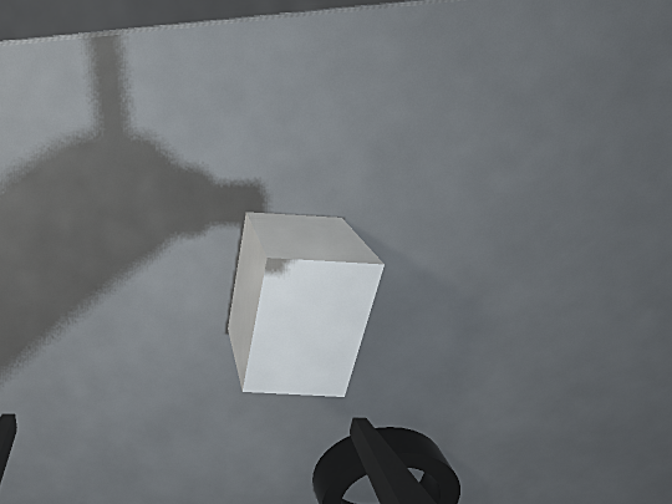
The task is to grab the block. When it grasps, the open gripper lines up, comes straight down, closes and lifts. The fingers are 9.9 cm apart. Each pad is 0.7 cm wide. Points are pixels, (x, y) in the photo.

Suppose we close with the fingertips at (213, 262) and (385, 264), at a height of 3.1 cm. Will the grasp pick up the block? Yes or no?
Yes
